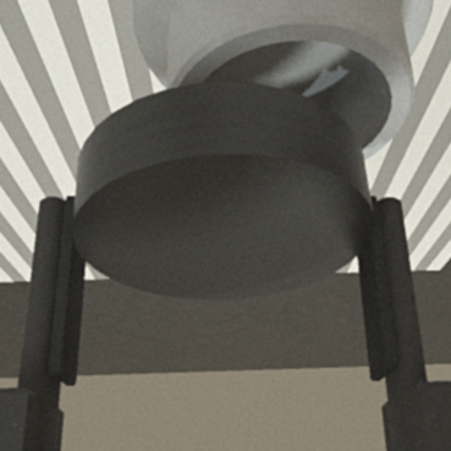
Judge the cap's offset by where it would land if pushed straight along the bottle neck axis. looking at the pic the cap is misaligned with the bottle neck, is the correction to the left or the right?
to the right

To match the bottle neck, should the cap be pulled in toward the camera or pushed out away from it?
Pulled in

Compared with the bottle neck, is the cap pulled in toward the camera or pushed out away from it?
Pushed out
